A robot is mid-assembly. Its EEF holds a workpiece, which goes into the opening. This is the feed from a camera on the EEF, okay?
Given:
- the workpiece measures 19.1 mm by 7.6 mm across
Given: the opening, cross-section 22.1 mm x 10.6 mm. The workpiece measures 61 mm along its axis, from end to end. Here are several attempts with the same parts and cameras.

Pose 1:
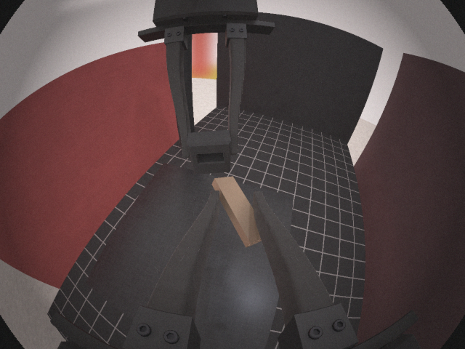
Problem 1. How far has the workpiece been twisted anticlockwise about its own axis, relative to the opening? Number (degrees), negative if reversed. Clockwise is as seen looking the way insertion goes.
-24
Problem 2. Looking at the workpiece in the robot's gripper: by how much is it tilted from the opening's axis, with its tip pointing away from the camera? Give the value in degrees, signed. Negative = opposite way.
-1
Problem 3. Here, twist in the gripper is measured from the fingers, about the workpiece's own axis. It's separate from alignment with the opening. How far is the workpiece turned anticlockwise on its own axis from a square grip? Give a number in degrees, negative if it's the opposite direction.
-24
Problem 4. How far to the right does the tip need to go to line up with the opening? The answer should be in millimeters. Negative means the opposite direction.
-8.8
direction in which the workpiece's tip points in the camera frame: [-0.45, -0.72, 0.52]

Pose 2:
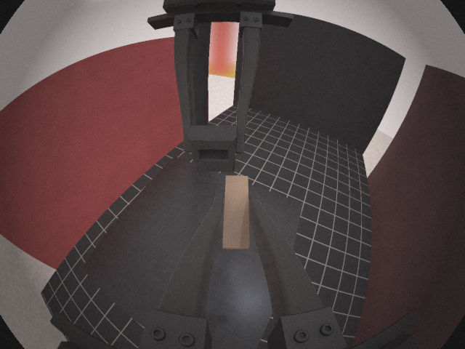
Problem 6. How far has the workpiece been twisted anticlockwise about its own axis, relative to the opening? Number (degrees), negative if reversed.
0
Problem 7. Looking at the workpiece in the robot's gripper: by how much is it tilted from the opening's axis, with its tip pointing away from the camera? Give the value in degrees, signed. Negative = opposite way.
-3
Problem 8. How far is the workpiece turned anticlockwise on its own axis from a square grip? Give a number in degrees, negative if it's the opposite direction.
0
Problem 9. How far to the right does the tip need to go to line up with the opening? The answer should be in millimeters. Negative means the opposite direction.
-20.1
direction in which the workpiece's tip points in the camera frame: [0.02, -0.82, 0.57]

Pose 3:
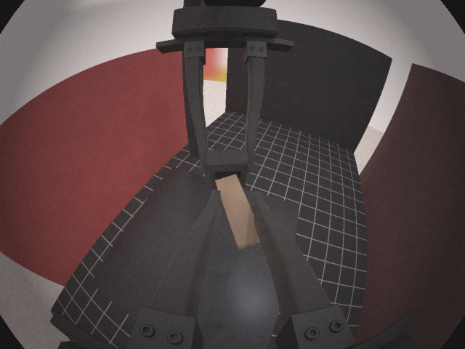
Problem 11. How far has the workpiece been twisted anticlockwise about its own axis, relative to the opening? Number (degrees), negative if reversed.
6
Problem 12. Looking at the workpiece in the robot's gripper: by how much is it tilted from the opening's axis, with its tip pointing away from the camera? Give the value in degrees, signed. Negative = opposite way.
1
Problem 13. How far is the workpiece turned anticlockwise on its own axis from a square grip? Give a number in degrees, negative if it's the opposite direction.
7
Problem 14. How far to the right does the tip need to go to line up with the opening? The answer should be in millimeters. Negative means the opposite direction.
2.0
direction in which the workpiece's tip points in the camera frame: [-0.31, -0.73, 0.61]

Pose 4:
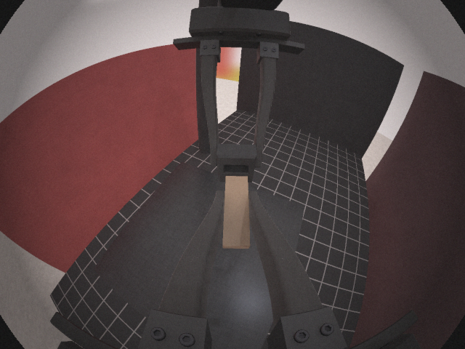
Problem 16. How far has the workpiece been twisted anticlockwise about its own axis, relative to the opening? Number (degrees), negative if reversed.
0
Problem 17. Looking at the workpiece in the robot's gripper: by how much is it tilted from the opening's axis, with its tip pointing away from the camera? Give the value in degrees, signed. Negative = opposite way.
0
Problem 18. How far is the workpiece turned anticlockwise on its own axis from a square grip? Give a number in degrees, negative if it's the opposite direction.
0
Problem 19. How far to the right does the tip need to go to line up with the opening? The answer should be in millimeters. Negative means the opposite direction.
0.0
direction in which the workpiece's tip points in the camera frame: [0.02, -0.78, 0.62]

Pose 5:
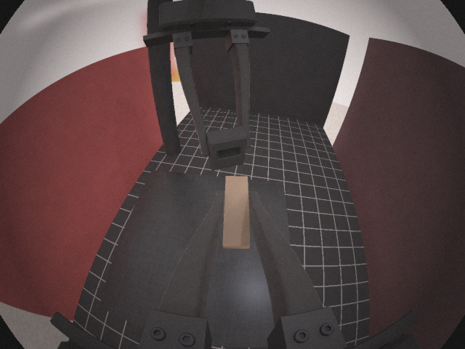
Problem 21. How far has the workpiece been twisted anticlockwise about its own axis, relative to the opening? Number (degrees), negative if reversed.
1
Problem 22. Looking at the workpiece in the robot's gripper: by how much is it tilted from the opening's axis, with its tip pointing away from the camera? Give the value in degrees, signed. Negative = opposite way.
6
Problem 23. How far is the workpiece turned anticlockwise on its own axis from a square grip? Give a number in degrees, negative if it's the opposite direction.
0
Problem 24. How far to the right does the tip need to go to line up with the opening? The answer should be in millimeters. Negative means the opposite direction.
2.8
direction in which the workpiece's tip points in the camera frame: [0.02, -0.78, 0.62]

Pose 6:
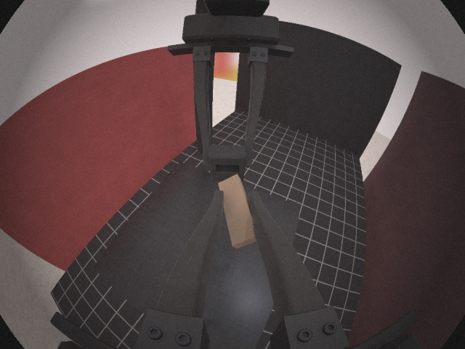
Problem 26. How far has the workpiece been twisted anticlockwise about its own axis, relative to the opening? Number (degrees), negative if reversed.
26
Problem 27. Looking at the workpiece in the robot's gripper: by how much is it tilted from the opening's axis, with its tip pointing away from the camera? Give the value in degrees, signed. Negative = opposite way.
9
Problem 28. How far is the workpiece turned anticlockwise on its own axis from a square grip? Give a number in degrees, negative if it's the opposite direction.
27
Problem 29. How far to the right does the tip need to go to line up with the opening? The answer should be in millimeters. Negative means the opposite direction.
-2.0
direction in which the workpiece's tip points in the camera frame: [-0.21, -0.67, 0.71]

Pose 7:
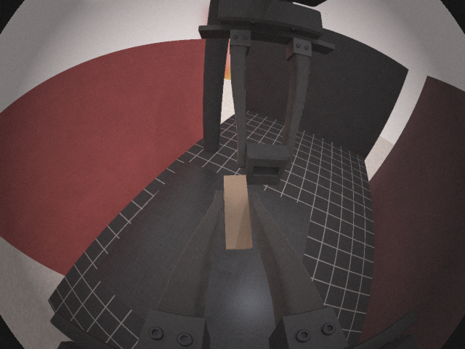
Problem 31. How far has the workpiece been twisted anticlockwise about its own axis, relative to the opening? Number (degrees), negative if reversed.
1
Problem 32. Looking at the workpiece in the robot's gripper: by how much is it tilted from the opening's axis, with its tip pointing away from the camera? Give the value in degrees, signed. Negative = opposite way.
-7
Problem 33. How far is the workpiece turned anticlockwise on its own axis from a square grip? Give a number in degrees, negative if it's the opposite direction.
0
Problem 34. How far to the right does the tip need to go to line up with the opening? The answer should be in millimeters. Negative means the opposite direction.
27.7
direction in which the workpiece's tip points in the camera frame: [-0.05, -0.85, 0.53]

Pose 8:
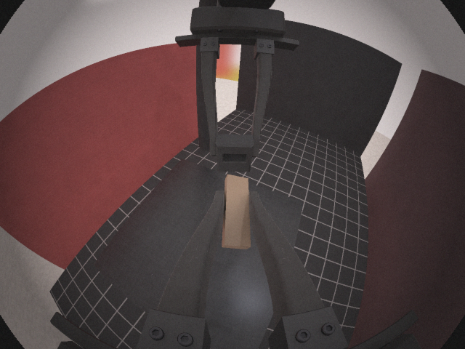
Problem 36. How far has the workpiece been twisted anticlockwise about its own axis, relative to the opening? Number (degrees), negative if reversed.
-15
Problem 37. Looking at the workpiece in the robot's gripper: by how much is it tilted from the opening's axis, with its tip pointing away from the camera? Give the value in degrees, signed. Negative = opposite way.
0
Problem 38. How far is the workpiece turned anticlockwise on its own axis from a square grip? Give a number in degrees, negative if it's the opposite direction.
-15
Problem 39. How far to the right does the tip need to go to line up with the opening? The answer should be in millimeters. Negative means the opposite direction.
-1.8
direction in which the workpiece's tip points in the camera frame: [0.02, -0.78, 0.62]
